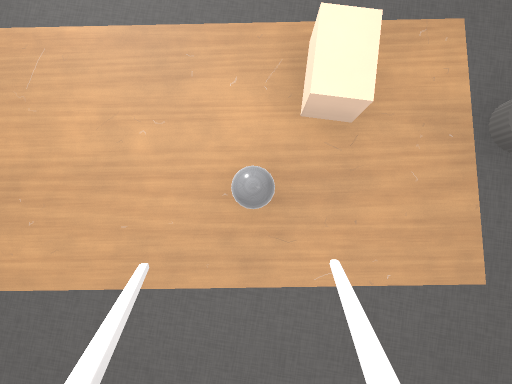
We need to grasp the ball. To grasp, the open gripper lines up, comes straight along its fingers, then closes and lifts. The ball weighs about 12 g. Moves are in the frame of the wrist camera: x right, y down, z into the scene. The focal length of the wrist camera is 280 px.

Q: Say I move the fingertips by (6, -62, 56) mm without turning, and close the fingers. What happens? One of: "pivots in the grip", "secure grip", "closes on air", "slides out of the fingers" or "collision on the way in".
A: closes on air
